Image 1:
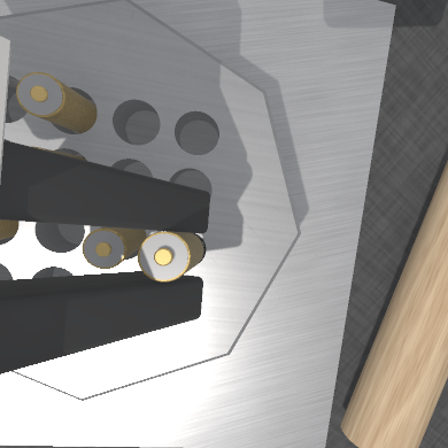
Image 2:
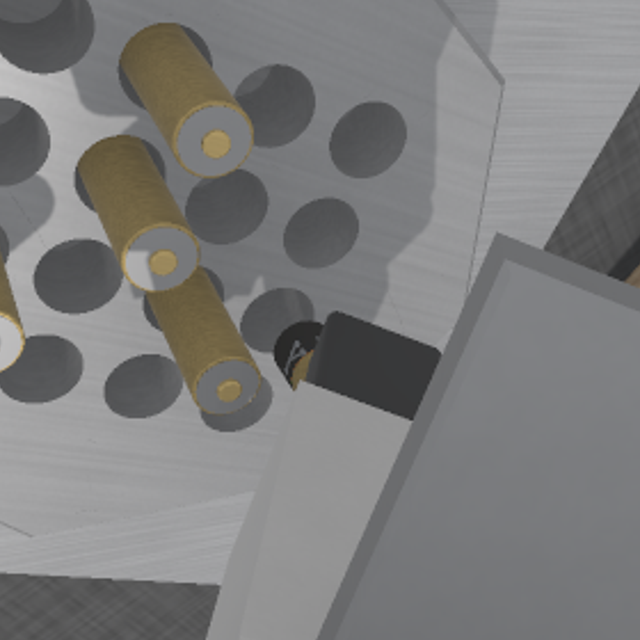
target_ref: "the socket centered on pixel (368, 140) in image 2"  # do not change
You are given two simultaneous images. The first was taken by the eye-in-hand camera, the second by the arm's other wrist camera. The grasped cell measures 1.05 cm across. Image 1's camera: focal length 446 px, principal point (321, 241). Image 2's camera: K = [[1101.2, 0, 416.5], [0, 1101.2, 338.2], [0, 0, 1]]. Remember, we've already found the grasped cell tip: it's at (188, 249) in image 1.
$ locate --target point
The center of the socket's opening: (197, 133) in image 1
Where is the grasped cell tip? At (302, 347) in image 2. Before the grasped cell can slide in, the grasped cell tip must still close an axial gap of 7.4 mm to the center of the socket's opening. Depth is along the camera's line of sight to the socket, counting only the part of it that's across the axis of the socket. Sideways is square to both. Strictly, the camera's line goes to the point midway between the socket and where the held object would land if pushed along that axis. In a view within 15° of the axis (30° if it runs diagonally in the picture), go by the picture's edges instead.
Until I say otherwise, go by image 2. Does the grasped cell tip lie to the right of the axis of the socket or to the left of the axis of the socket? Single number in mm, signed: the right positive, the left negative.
-29
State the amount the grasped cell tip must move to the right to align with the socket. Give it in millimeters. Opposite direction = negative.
29
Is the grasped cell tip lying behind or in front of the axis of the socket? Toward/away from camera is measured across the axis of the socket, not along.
behind
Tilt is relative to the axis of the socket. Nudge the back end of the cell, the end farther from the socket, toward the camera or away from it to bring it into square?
Away from it
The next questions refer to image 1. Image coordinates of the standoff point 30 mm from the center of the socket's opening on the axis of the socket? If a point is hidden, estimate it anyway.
(191, 119)
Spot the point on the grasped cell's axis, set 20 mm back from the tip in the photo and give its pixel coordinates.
(179, 252)
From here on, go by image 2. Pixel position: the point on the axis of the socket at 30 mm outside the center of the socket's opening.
(450, 231)
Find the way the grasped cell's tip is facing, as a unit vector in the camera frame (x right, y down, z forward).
[-0.41, -0.46, 0.79]
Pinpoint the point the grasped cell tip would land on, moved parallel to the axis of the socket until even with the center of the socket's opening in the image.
(287, 323)
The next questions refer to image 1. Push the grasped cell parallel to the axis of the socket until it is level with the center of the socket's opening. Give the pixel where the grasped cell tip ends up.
(189, 246)
